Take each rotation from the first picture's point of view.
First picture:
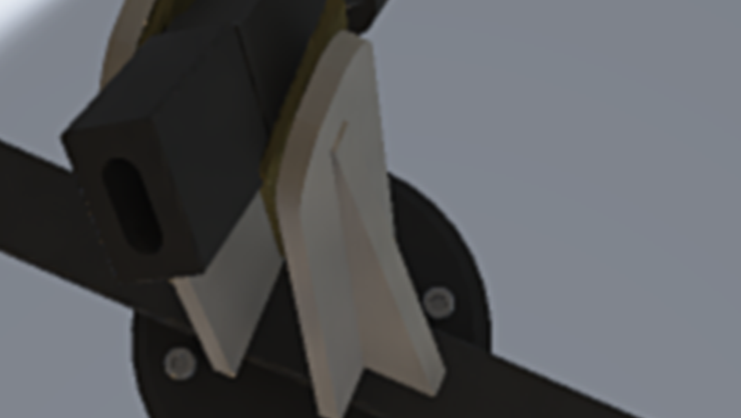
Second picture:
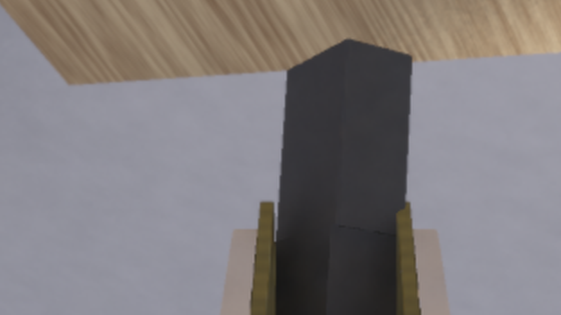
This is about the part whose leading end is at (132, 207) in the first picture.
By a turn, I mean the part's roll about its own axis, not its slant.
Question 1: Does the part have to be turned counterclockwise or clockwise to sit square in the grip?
clockwise
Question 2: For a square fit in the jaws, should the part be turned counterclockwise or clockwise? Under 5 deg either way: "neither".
clockwise
